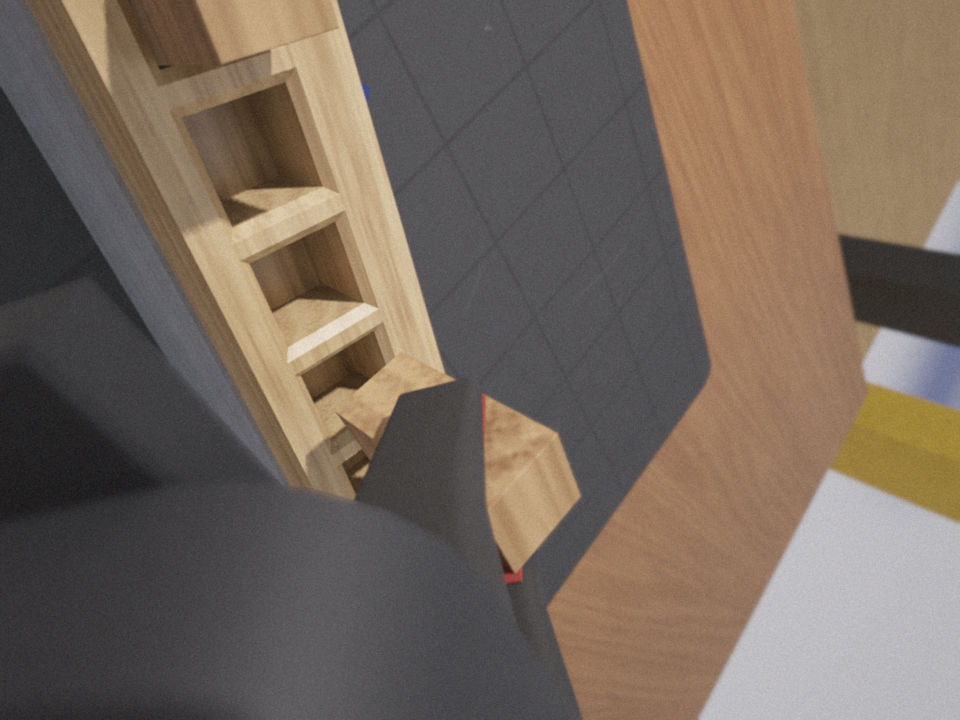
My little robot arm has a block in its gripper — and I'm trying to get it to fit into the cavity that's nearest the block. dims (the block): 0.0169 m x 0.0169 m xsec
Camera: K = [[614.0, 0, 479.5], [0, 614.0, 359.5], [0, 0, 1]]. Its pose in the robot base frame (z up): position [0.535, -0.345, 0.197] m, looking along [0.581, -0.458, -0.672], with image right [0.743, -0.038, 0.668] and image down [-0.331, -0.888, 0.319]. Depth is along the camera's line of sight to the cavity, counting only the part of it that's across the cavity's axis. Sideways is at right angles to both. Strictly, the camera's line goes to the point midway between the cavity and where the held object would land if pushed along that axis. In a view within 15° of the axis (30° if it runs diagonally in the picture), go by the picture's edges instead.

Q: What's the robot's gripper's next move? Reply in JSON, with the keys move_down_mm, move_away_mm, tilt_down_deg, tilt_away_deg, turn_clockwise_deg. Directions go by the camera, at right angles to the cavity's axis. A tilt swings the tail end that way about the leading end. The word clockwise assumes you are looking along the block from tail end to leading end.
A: {"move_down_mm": 0.0, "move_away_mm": 0.0, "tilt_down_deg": 0, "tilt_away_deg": 0, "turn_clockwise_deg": 10}
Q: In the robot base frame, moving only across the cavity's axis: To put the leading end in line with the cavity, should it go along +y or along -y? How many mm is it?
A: 0.0 mm
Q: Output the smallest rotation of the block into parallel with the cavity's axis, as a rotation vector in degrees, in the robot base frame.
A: [0, 0, 0]
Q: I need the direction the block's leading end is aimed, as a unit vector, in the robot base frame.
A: [-0.01, 0.00, -1.00]
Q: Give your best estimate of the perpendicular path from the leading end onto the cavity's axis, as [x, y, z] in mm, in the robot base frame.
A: [0.0, 0.0, 0.0]
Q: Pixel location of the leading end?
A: (387, 409)
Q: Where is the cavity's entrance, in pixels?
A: (357, 389)
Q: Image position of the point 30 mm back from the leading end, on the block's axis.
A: (492, 477)
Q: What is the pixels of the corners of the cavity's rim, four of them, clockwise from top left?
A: (305, 378), (378, 332), (401, 398), (335, 444)
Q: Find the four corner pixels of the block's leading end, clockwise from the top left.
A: (334, 410), (401, 351), (432, 408), (373, 465)
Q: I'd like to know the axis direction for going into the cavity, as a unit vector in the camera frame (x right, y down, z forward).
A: [-0.67, -0.32, 0.67]
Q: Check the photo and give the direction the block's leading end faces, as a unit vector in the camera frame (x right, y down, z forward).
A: [-0.67, -0.32, 0.67]
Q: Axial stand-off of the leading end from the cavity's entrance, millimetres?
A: 11.0 mm
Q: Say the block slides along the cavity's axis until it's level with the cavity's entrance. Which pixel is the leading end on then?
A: (357, 389)
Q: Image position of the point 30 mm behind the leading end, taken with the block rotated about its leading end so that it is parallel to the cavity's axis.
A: (491, 478)
